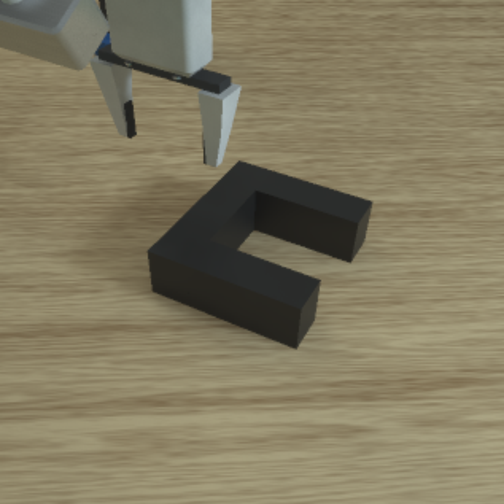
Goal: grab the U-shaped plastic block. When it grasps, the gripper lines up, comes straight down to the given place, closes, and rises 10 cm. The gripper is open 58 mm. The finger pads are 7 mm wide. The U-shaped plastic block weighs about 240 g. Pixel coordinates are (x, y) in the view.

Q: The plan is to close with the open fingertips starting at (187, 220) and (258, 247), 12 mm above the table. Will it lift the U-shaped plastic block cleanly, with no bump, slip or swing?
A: Yes.
